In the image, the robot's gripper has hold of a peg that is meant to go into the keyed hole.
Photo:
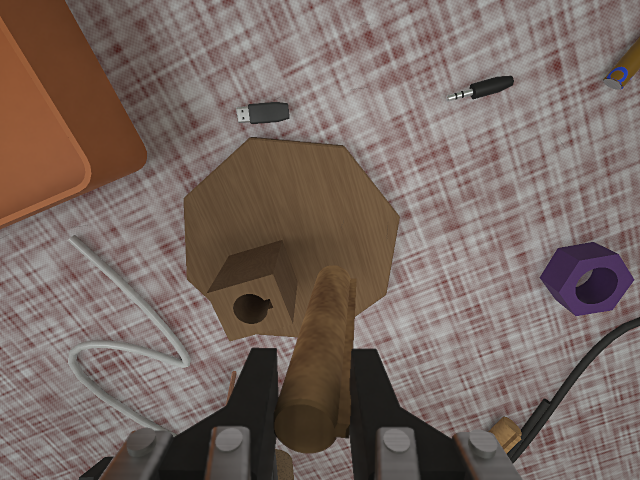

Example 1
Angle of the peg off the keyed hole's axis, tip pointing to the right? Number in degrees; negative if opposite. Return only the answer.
7.5

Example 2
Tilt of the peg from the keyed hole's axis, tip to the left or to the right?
right

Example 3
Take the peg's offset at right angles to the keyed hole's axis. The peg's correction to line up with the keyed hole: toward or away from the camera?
Away

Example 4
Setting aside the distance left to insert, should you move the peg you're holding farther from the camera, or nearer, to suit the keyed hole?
Farther

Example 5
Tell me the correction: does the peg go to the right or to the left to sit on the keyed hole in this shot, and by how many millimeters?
To the left, 38 millimeters

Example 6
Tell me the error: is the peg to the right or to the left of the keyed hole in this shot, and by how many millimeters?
To the right, 38 millimeters

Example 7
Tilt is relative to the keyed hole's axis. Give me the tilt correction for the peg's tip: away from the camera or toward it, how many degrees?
Toward the camera, 2.3°

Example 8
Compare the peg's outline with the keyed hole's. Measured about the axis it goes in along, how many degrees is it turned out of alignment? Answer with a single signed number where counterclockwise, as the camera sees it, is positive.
-18.2 degrees

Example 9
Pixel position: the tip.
(333, 280)

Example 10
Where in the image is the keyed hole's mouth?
(250, 309)

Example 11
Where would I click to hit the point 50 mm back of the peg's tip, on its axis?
(321, 340)

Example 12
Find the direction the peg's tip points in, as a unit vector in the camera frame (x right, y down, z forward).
[0.12, -0.29, 0.95]

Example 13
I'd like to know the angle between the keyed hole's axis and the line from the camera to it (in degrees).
32.8°

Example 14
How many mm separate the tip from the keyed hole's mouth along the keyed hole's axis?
5 mm

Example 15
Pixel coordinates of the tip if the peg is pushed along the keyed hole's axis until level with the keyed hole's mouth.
(333, 275)

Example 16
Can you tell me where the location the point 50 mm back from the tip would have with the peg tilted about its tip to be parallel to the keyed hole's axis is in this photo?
(340, 348)
